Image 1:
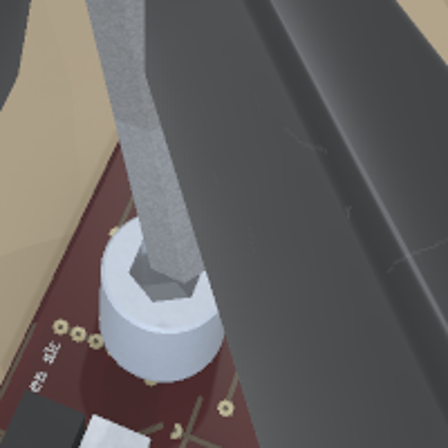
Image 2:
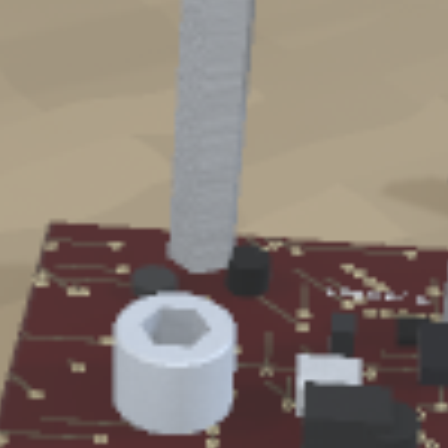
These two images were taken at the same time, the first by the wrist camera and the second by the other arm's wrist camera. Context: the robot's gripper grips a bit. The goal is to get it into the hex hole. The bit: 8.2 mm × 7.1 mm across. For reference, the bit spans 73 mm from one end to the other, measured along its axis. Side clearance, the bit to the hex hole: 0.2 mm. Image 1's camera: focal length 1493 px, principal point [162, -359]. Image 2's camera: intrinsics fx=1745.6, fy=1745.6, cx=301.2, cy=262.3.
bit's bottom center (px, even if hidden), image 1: [184, 250]
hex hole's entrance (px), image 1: [166, 268]
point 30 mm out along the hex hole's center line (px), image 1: [180, 104]
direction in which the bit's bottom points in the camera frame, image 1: [0.14, 0.81, 0.56]
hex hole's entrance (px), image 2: [175, 326]
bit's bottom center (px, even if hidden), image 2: [201, 253]
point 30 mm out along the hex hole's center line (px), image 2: [182, 112]
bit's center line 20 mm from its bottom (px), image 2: [210, 127]
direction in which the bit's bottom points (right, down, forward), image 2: [-0.09, 0.70, 0.71]
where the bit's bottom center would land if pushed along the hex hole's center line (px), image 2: [198, 315]
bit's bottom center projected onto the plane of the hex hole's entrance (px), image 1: [179, 296]
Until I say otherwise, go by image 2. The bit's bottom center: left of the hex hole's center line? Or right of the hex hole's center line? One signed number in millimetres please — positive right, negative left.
2.8
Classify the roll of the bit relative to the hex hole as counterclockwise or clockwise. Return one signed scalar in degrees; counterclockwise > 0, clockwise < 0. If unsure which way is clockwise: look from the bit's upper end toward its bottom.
21
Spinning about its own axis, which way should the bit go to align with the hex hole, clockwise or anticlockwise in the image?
It should go clockwise.
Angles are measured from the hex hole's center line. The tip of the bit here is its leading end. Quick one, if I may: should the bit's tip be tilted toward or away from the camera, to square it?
Toward
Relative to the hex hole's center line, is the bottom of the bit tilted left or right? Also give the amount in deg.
1° left
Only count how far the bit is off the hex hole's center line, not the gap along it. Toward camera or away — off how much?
2.4 mm away from the camera.
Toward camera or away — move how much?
2.4 mm toward the camera.
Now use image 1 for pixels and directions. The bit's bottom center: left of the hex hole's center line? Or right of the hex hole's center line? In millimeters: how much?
1.7 mm right
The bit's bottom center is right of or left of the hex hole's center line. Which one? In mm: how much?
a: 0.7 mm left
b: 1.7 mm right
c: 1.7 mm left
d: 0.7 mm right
b
